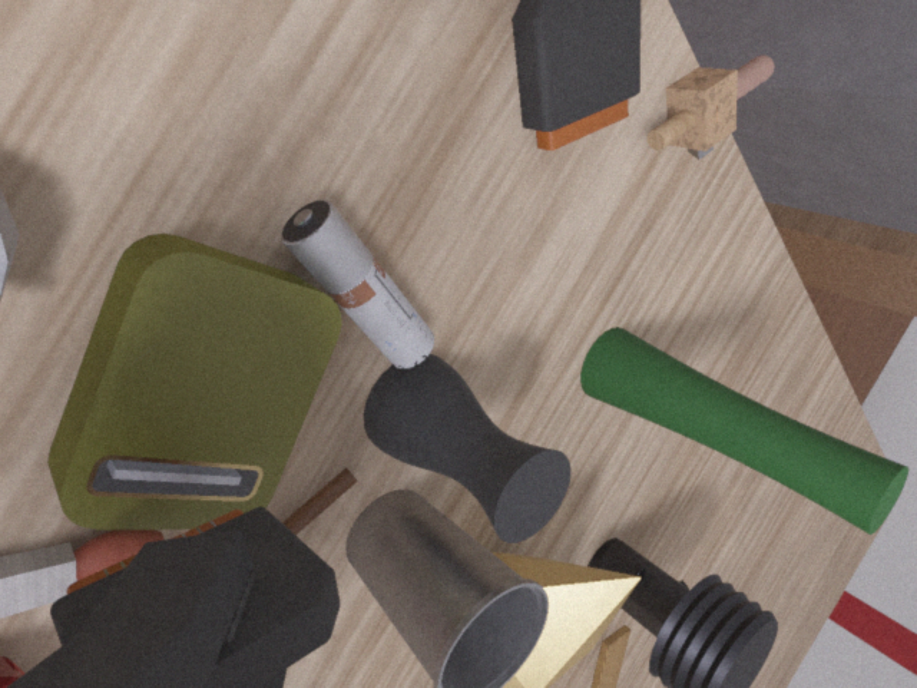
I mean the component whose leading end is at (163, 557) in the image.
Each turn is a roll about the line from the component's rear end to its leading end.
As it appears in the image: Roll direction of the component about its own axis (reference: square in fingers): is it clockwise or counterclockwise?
Clockwise

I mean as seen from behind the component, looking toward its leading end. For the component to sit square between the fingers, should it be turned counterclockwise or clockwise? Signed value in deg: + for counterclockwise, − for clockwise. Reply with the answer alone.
+5

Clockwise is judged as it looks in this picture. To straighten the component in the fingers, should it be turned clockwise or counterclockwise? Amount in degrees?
Counterclockwise, 5°
